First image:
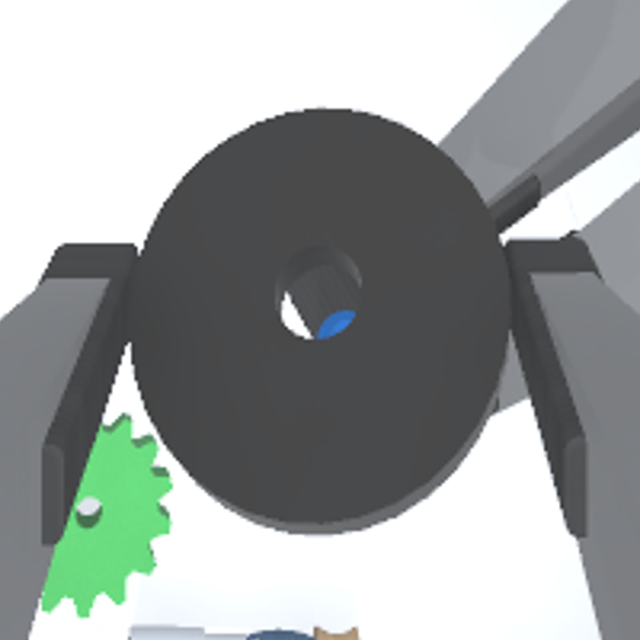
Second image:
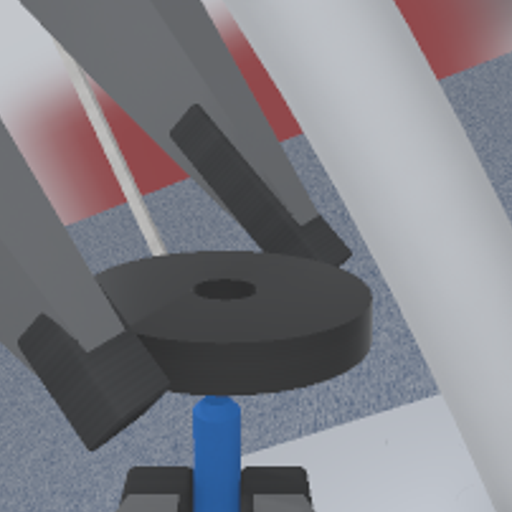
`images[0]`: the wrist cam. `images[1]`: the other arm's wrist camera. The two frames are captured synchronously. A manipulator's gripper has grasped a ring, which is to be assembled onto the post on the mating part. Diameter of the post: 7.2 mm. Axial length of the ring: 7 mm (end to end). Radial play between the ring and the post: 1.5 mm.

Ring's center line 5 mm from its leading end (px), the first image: [320, 296]

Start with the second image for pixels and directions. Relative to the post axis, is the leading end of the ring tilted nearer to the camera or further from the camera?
Nearer

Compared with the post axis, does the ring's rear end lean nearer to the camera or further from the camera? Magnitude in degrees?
5 degrees further
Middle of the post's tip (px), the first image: [345, 336]
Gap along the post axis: 9.2 mm
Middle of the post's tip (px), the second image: [216, 399]
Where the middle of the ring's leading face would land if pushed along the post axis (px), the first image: [325, 337]
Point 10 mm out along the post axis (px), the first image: [345, 306]

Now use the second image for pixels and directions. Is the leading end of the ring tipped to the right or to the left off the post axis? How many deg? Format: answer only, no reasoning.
0 degrees
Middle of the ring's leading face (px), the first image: [324, 310]
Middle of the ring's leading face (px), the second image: [224, 334]
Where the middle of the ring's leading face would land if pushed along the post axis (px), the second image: [225, 391]
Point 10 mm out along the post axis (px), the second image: [216, 336]
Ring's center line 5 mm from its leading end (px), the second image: [225, 302]

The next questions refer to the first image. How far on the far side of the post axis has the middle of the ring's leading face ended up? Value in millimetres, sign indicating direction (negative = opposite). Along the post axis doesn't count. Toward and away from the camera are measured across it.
-0.1
